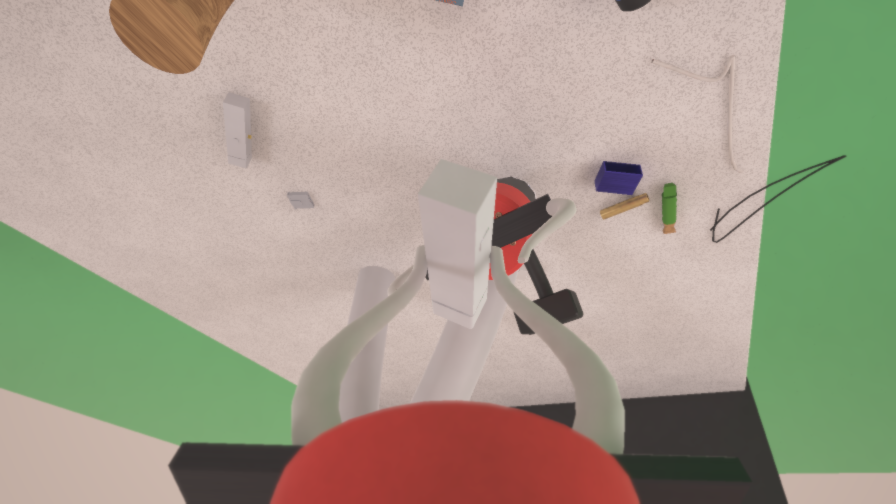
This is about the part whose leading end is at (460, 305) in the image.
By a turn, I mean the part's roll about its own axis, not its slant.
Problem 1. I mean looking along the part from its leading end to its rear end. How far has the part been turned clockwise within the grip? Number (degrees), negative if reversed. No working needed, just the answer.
-24
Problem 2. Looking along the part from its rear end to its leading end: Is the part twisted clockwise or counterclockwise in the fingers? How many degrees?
24 degrees clockwise
